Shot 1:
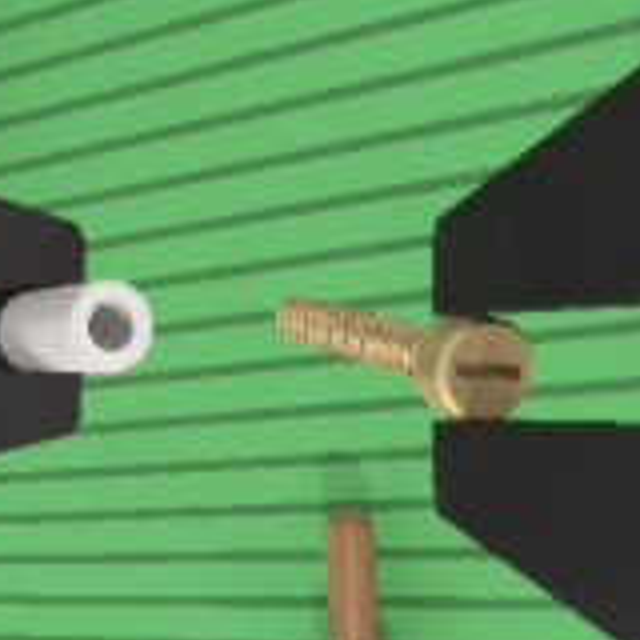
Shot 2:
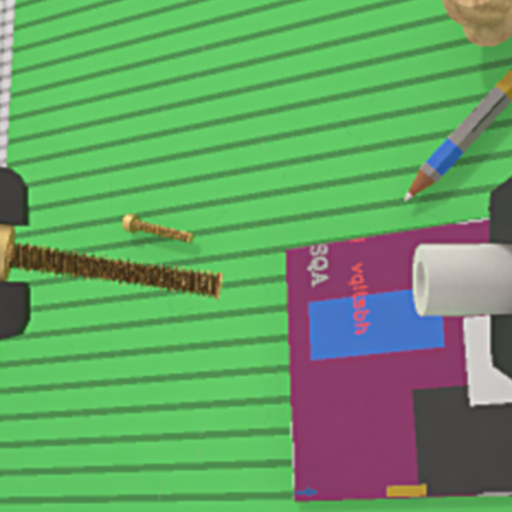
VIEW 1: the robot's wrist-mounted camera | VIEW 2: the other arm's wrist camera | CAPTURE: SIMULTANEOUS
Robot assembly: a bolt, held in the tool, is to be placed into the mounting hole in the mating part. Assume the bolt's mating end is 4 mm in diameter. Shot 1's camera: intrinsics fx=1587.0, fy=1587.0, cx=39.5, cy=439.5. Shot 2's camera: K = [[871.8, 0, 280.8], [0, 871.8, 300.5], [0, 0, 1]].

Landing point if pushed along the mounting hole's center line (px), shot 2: [411, 282]
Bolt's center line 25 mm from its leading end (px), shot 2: [32, 258]
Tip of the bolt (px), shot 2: [220, 286]
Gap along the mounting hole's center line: 26 mm
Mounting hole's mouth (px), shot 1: [111, 326]
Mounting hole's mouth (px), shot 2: [420, 280]
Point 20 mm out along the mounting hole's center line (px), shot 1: [205, 319]
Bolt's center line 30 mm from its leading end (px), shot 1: [476, 367]
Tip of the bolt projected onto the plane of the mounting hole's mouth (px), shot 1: [159, 325]
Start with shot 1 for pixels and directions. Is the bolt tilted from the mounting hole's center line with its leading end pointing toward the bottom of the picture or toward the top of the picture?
Up
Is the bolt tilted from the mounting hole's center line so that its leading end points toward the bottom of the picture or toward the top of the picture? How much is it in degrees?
Up, 9°
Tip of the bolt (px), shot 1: [294, 315]
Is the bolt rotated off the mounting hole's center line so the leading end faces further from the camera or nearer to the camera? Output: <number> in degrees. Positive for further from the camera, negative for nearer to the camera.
7
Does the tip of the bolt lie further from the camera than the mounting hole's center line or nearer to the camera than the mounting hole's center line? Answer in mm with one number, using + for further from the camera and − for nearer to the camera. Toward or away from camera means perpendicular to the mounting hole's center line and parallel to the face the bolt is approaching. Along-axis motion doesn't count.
6
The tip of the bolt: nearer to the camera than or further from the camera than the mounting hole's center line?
Further
